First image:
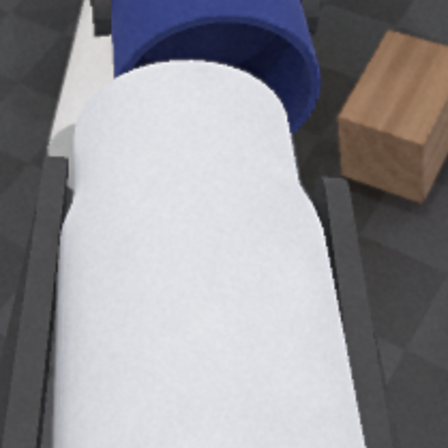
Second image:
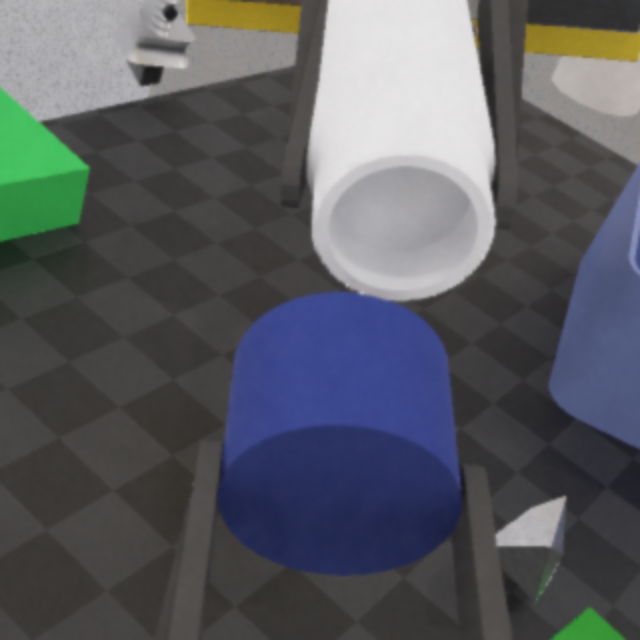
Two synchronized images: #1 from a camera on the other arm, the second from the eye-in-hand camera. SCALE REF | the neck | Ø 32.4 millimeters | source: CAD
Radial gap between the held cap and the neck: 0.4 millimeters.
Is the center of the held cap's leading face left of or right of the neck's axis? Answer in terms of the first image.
Right

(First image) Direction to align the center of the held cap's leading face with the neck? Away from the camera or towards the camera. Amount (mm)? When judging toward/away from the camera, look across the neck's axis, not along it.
Towards, 15.9 mm

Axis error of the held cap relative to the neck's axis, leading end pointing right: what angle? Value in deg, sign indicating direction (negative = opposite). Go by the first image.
1

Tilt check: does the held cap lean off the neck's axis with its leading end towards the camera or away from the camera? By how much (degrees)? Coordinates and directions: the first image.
Towards, 2 degrees

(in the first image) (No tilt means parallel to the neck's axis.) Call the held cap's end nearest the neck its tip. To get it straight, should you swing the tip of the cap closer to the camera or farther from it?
farther

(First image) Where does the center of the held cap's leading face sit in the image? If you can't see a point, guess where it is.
(217, 94)

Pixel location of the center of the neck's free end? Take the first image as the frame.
(180, 133)

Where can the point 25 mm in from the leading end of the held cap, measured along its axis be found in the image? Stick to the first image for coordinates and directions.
(203, 6)

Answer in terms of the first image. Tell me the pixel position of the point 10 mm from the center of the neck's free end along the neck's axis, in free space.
(176, 87)

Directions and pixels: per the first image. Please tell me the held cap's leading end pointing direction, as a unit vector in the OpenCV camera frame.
[0.02, 0.65, -0.76]

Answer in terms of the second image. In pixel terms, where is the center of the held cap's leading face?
(340, 372)

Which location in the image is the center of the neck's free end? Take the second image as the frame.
(402, 231)

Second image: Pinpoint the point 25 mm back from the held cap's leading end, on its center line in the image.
(338, 487)

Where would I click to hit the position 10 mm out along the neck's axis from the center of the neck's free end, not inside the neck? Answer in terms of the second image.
(403, 264)

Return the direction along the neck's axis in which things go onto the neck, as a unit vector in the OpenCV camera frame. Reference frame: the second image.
[0.10, -0.66, 0.75]

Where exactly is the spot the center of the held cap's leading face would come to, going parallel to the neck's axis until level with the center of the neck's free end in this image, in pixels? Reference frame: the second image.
(342, 291)

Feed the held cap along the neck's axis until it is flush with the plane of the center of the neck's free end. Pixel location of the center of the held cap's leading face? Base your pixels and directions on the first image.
(229, 195)

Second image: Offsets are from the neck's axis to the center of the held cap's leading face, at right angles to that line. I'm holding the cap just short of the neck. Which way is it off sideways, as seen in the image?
Left.
